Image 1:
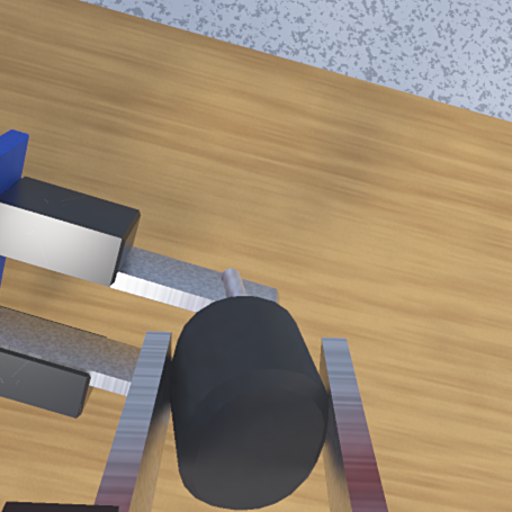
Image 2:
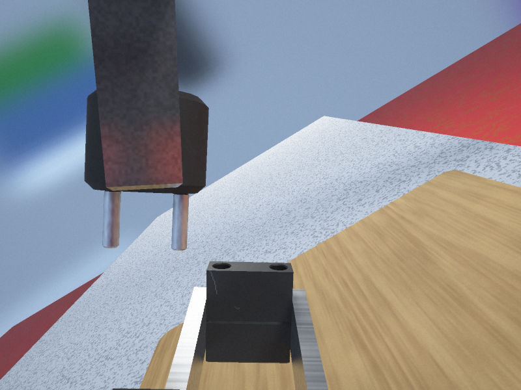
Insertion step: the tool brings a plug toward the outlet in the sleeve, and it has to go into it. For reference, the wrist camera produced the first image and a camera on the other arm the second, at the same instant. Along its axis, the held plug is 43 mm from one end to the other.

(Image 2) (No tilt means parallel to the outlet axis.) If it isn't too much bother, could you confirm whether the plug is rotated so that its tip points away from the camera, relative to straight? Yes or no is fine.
No
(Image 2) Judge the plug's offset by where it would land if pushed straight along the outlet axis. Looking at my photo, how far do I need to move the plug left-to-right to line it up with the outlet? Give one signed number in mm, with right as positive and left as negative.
+31.8 mm
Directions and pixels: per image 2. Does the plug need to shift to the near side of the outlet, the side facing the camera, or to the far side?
far
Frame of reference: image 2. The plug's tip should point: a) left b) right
b
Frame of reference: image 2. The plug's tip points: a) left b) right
a
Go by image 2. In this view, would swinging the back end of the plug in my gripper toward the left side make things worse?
No
